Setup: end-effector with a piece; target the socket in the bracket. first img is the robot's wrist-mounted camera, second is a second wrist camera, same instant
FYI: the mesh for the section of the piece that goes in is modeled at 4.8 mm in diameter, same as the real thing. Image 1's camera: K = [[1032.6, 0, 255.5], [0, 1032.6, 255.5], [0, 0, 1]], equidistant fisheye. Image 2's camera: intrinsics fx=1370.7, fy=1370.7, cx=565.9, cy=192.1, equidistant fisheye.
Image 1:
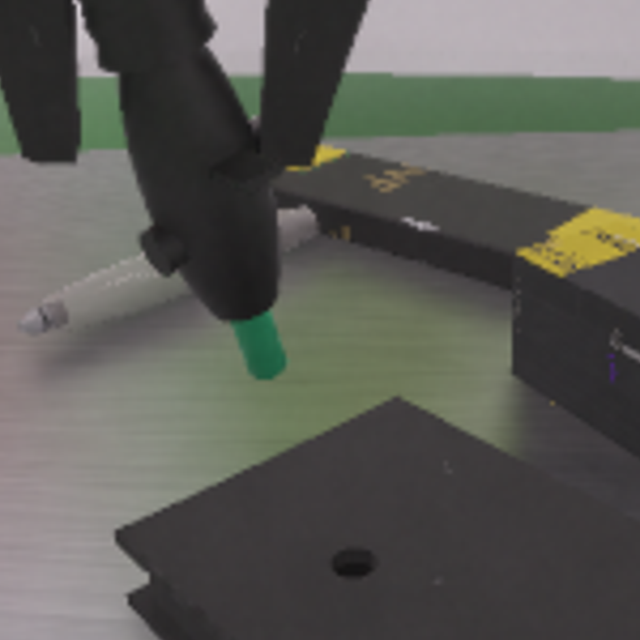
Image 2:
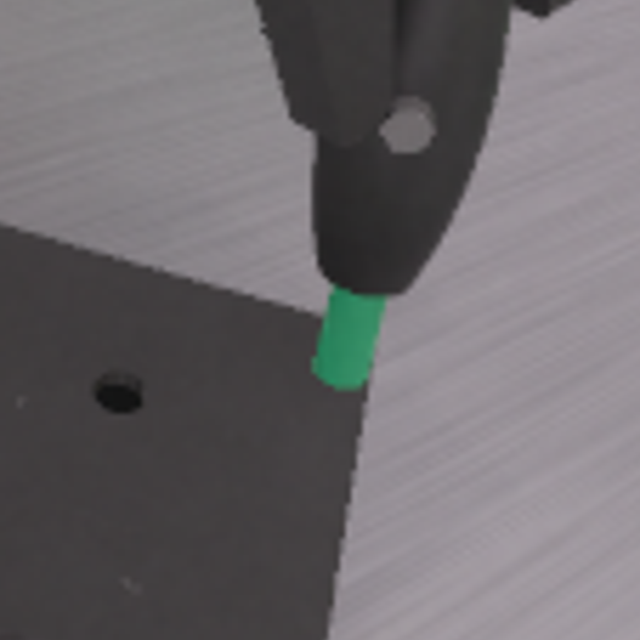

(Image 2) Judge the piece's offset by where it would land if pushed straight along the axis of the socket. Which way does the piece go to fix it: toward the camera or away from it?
Away from the camera, 4 mm.
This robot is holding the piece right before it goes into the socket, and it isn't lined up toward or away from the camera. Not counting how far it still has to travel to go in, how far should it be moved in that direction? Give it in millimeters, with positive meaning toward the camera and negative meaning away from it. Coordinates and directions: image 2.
-4 mm
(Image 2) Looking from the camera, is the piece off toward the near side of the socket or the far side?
Near side
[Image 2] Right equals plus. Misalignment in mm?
19 mm
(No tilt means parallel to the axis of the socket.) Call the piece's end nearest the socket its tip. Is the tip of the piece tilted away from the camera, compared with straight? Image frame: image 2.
No
